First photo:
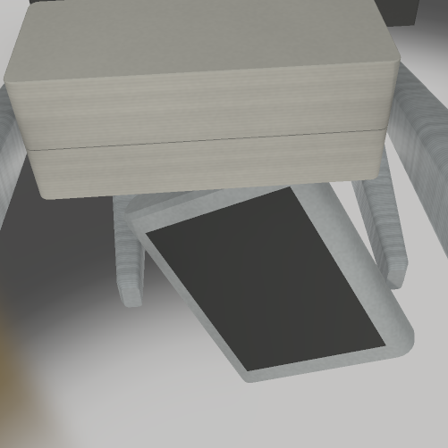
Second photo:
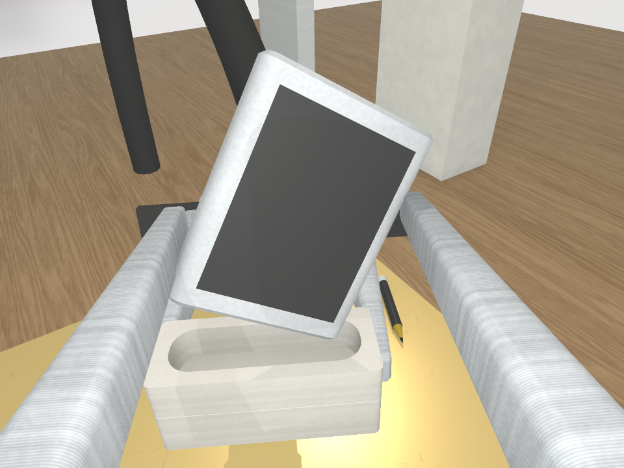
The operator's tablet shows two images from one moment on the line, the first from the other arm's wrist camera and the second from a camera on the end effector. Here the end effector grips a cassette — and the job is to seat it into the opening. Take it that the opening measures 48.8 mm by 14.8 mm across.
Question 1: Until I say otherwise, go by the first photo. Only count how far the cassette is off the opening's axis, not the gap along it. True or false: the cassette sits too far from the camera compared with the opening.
True
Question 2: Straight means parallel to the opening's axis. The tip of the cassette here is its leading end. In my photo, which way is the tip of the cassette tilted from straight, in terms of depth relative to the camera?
Away from the camera
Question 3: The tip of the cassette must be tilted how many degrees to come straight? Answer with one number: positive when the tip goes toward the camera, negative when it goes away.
+19°
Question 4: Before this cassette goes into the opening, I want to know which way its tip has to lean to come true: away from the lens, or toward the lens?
Toward the lens
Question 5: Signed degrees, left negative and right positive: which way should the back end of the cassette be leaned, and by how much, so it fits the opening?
-27°
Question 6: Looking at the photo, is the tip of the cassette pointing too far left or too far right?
It's pointing too far left.
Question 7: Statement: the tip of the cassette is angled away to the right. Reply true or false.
false
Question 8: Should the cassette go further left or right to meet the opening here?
right
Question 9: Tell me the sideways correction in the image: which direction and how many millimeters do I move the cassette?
Right, 0.8 mm
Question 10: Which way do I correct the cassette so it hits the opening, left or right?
right
